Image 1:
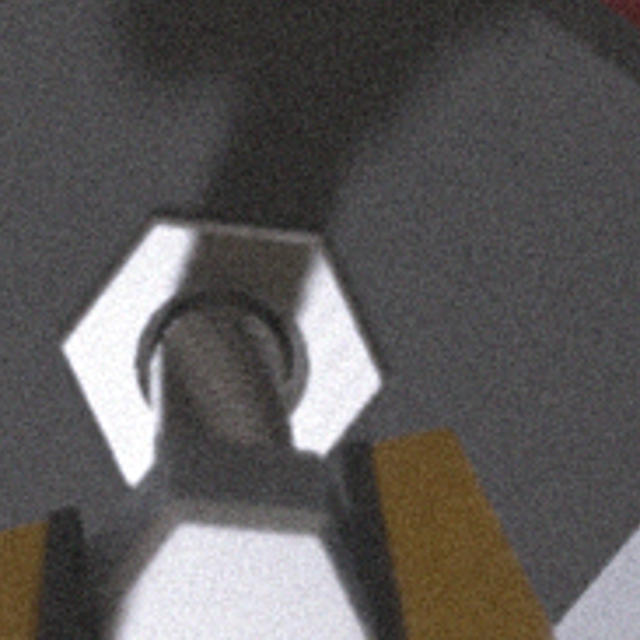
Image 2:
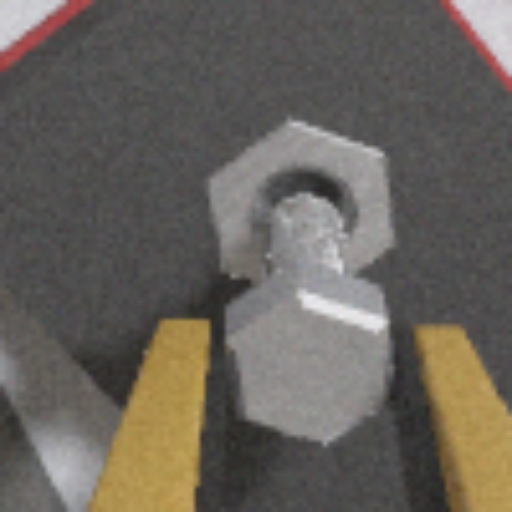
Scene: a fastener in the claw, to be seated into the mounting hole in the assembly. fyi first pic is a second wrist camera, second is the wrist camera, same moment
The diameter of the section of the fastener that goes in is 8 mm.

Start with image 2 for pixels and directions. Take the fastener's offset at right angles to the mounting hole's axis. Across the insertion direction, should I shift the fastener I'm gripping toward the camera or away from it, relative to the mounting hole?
I should shift it toward the camera.

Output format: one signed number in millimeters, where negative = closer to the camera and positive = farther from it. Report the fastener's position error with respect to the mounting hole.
0.8

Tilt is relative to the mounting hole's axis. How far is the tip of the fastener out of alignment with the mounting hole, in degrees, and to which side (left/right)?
3 degrees, right

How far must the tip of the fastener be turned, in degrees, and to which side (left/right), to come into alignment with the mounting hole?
3 degrees, left
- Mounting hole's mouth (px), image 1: (222, 364)
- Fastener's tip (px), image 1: (218, 365)
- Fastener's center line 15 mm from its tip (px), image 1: (227, 496)
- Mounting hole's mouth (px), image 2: (302, 215)
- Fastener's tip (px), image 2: (303, 230)
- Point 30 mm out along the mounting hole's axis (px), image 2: (332, 360)
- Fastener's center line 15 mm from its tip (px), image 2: (307, 300)
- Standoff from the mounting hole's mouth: 1.7 mm
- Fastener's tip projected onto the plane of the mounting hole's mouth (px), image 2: (302, 223)
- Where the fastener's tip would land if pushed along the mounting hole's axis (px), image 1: (219, 351)

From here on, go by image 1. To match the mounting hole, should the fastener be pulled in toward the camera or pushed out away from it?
Pushed out

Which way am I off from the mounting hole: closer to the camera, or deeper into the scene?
Closer to the camera.

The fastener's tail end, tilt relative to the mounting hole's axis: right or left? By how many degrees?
Right, 3 deg
